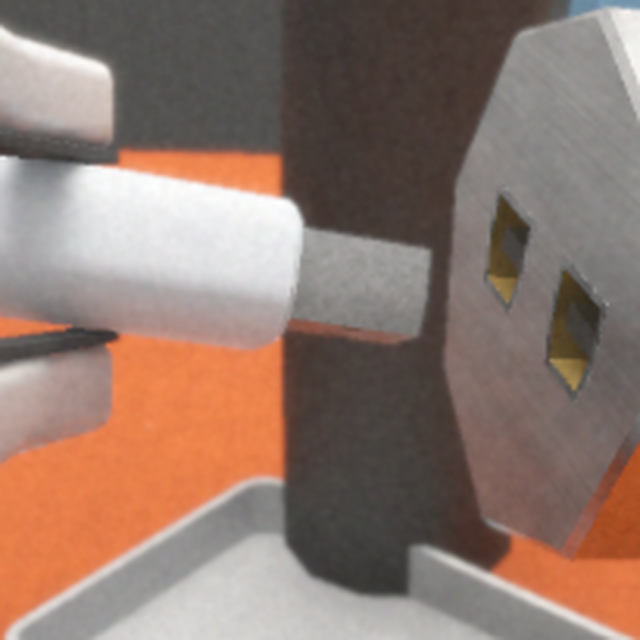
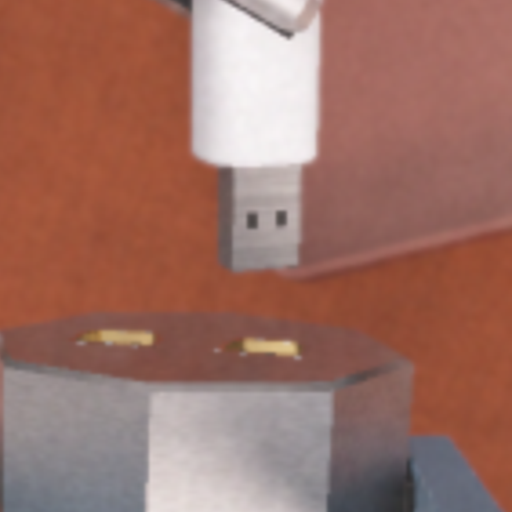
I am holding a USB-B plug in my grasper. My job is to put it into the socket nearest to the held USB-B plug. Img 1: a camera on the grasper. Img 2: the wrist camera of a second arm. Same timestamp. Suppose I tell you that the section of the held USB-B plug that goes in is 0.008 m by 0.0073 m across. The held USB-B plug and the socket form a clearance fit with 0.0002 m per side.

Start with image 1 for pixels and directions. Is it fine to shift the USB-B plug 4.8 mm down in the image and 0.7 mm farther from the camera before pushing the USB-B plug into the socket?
No. That move goes the wrong way. Swing the USB-B plug's rear end 5 degrees down in the image and 3 degrees farther from the camera, pivoting on its tip. Turn it 33 degrees clockwise, as seen from its rear end. Move the USB-B plug 4.8 mm up in the image and 0.7 mm farther from the camera. Then push it straight in.
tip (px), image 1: [410, 299]
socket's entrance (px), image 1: [506, 250]
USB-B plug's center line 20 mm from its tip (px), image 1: [177, 262]
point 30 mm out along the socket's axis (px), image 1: [160, 224]
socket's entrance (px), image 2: [265, 347]
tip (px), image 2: [252, 263]
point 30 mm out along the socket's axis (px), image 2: [277, 73]
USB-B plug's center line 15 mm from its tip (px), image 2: [254, 130]
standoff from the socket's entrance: 8.8 mm
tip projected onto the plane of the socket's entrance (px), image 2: [249, 339]
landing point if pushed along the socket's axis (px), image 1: [506, 304]
